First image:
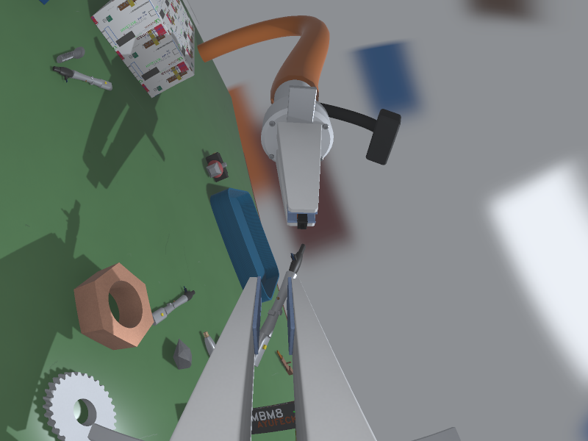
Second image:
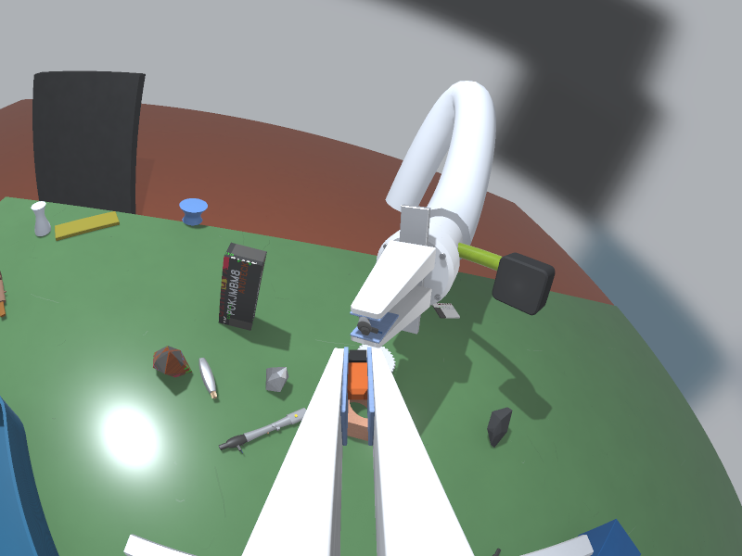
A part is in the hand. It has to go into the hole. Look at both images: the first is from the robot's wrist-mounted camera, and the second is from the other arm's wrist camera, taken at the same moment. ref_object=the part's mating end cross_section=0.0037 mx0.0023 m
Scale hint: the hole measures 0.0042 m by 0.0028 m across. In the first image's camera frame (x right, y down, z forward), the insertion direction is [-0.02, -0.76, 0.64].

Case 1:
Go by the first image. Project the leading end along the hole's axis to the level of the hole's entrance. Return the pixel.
[302, 222]

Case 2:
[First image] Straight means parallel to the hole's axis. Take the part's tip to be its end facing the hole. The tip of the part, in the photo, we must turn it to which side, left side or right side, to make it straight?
left

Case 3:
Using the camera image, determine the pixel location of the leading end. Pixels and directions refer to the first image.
[303, 245]

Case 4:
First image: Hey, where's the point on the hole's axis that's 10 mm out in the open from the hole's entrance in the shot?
[303, 239]

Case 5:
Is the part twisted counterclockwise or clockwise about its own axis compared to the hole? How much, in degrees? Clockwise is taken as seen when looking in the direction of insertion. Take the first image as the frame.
Hard to tell from this view: somewhere between 14.0° counterclockwise and 47.0° counterclockwise. A closer look or another angle would help.

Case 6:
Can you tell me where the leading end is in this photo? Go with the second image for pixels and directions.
[365, 332]

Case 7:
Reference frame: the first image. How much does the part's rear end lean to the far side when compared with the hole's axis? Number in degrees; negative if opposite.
-2.0

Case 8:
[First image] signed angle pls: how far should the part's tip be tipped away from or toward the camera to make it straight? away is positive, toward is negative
-2.0°

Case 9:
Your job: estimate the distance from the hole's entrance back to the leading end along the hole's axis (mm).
16.7

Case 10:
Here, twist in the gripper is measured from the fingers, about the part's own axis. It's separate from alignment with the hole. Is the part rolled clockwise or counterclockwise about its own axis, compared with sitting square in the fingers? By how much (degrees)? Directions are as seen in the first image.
Can't tell exactly from this view: somewhere between 8.0° clockwise and 25.0° counterclockwise. I'd look again from closer, or from another side.

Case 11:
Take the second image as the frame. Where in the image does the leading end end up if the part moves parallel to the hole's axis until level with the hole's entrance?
[366, 355]

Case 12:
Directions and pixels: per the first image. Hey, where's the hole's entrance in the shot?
[302, 225]

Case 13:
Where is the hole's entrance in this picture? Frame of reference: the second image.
[357, 354]

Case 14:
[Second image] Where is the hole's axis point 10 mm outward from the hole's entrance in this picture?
[358, 340]

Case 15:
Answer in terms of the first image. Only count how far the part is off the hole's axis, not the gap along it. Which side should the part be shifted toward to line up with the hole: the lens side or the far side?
the far side

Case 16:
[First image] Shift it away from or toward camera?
Away

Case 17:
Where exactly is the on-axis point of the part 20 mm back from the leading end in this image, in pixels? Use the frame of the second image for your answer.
[364, 324]

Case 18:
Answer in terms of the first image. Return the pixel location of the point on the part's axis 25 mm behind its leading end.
[287, 284]

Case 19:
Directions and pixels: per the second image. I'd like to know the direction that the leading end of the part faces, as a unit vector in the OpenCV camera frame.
[0.05, 0.05, -1.00]

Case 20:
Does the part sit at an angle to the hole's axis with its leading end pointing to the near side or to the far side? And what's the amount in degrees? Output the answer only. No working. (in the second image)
21.5° to the near side

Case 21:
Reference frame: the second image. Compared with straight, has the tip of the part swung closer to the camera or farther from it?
closer
